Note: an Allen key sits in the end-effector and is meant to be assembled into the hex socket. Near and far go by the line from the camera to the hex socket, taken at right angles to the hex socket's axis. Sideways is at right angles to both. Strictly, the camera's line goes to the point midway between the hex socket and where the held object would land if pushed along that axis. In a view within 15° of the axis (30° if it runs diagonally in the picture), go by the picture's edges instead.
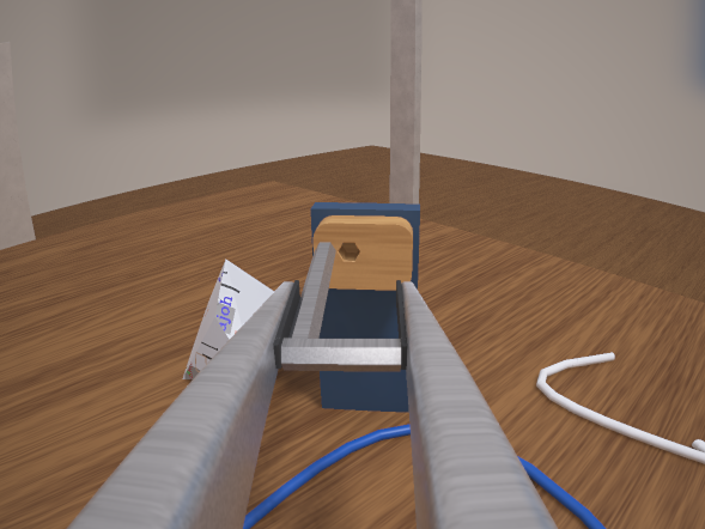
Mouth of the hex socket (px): (349, 252)
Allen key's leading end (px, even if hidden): (325, 250)
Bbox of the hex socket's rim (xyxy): [338, 243, 359, 261]
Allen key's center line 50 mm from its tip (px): (307, 323)
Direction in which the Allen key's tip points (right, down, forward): [0.00, -0.41, 0.91]
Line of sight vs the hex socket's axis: 21.6°
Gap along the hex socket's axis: 16 mm
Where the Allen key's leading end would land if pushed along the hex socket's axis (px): (332, 235)

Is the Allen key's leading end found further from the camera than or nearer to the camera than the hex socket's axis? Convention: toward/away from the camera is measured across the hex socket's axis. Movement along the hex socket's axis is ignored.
Nearer

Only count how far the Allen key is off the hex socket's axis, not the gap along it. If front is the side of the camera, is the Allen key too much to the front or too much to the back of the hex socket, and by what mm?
Too much to the front, 4 mm.
